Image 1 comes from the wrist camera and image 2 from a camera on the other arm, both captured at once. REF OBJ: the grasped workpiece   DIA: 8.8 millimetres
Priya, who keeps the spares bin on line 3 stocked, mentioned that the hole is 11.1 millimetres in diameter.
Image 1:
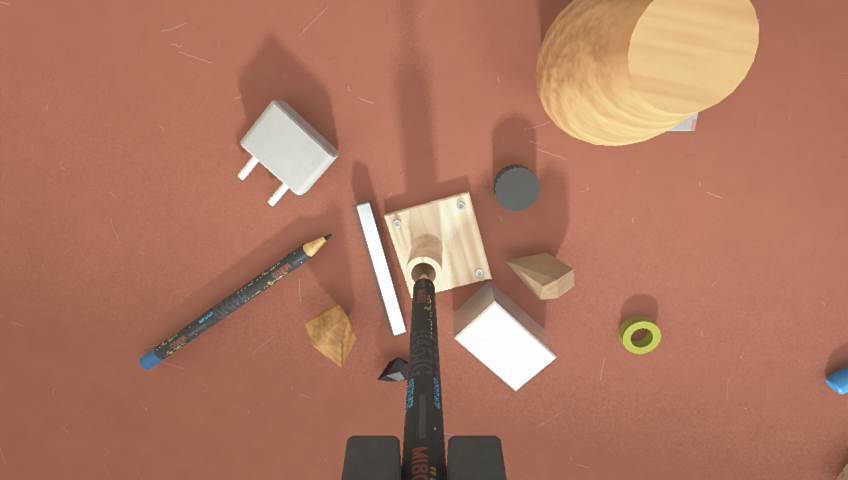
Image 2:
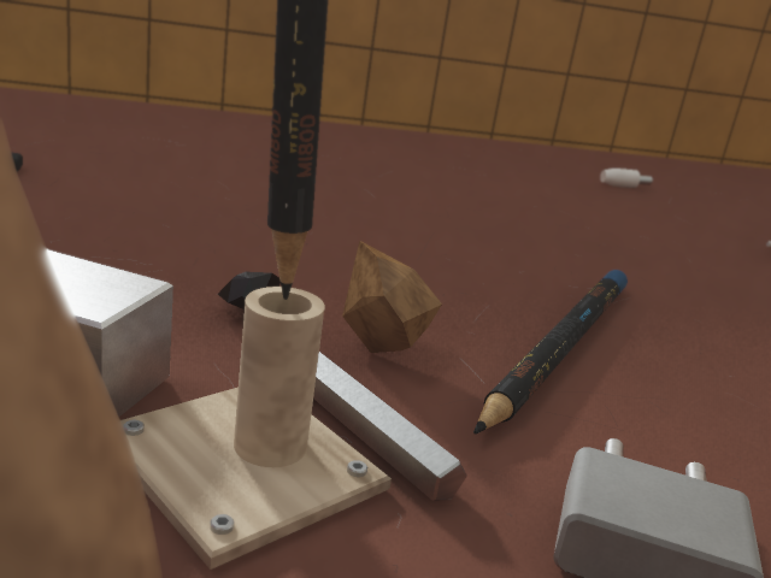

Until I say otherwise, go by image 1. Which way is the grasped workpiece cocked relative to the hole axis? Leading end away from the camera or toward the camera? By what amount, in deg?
away, 2°

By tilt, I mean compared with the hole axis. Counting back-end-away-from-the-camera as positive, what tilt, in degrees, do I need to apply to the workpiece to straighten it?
2 degrees

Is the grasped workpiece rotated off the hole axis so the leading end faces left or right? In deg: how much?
left, 3°

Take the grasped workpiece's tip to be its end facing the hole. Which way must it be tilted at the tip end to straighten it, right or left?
right

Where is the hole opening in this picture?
[423, 274]

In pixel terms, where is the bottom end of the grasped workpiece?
[424, 273]

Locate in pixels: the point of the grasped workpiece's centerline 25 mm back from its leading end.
[424, 297]

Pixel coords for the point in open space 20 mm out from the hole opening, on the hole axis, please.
[420, 293]

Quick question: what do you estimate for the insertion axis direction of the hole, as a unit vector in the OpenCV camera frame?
[0.05, -0.30, 0.95]

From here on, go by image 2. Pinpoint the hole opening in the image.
[285, 302]

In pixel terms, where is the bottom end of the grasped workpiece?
[285, 298]

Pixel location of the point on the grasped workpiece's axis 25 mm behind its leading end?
[292, 182]

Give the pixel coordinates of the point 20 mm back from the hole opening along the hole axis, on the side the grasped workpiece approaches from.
[294, 210]

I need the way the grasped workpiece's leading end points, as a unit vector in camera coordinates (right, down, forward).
[-0.11, 0.90, 0.43]

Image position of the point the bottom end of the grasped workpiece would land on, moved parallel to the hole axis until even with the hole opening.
[285, 304]

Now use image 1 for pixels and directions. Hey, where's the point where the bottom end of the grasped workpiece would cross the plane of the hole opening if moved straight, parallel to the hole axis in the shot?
[424, 272]
